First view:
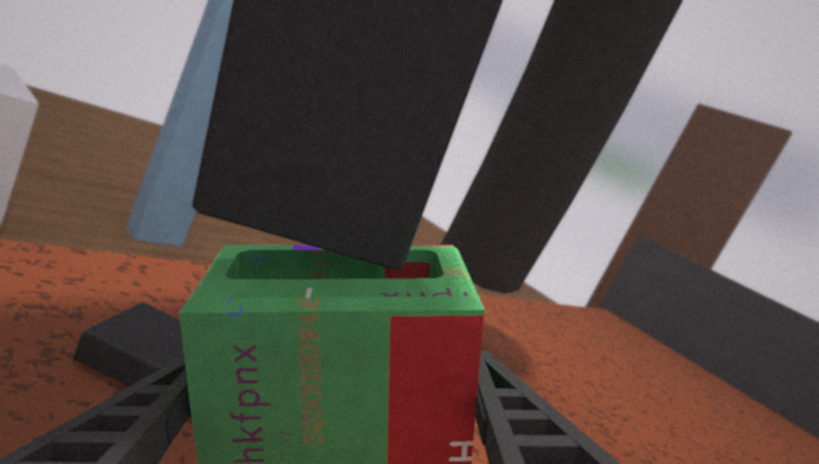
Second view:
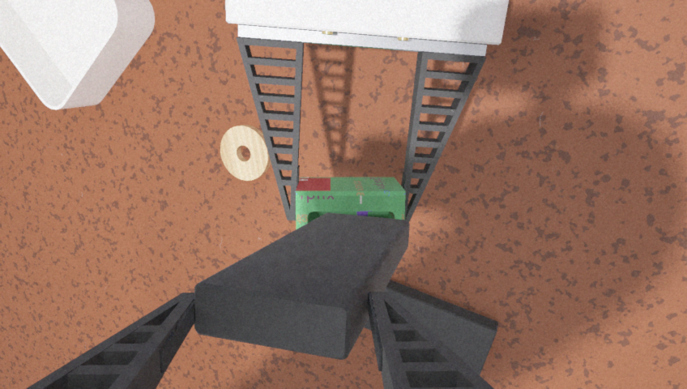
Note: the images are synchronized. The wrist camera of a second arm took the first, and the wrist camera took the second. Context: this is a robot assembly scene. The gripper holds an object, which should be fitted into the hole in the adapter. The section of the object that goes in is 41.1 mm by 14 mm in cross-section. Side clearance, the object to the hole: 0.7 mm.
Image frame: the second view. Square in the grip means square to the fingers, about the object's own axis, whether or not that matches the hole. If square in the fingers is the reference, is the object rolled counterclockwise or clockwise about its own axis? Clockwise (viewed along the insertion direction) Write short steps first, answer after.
Across its tip, its midline runs from (326, 226) to (407, 234)
Square in the fingers, that would run from (326, 227) to (407, 232)
So it's rolled about 2° clockwise
So: Clockwise
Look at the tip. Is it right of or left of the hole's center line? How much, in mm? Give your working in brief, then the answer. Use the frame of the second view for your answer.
Tip at (365, 230), hole at (351, 226)
Gap along the axis ≈ 7.4 mm
Pushed straight in, it lands at (364, 226)
Its miss has a component of 13.3 px right
Scale that way ≈ 2.05 px/mm
Offset = 13.3 / 2.05 = 6.5 mm
So: 6.5 mm right
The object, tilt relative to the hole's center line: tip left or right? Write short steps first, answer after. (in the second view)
Tip at (365, 230)
50 mm back along its center line: (336, 257)
If it were straight, that would be at (376, 268)
The difference has a component of 36.2 px left
At about 2.72 px/mm, that's 36.2 / 2.72 = 13.3 mm
Its back end leans asin(13.3 / 50) = 15° that way, so its tip points right
So: Right
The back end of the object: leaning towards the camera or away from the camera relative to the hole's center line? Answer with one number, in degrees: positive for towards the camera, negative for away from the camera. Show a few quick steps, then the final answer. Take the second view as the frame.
Tip at (365, 230)
50 mm back along its center line: (336, 257)
If it were straight, that would be at (376, 268)
The difference has a component of 17.4 px towards the camera
At about 2.57 px/mm, that's 17.4 / 2.57 = 6.8 mm
Its back end leans asin(6.8 / 50) = 8° that way, so its tip points away from the camera
So: +8
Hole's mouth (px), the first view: (337, 263)
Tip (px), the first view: (303, 229)
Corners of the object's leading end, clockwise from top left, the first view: (213, 190), (397, 244), (398, 271), (194, 212)
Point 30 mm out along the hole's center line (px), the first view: (335, 114)
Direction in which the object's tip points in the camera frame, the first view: [-0.32, 0.87, 0.36]
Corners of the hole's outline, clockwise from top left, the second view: (307, 211), (394, 211), (394, 241), (307, 241)
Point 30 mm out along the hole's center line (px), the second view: (354, 246)
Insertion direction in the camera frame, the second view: [-0.03, -0.20, 0.98]
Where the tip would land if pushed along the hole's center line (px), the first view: (304, 264)
